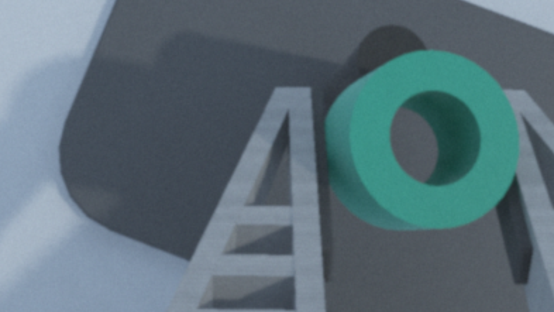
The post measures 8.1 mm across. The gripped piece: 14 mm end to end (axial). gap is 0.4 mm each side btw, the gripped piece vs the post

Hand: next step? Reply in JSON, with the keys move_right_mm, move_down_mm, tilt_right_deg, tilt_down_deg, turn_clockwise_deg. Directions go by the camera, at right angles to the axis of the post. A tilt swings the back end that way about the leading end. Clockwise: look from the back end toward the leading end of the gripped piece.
{"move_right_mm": 0.3, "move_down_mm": -9.8, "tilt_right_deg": -4, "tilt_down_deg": -1, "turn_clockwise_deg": 0}
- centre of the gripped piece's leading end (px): [396, 149]
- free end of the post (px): [393, 60]
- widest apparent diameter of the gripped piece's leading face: 160 px
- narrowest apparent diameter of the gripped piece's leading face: 149 px
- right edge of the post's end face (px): [429, 61]
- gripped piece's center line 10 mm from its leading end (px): [422, 141]
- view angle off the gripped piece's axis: 15 degrees
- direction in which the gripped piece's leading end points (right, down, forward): [-0.15, 0.27, 0.95]
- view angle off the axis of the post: 14 degrees
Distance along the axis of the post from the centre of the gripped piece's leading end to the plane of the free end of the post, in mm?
Unclear from nearly end-on: roughly 0 to 9 mm. A side view would settle it.
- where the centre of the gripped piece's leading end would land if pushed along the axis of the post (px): [392, 151]
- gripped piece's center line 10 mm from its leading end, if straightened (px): [415, 139]
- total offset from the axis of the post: 9.8 mm
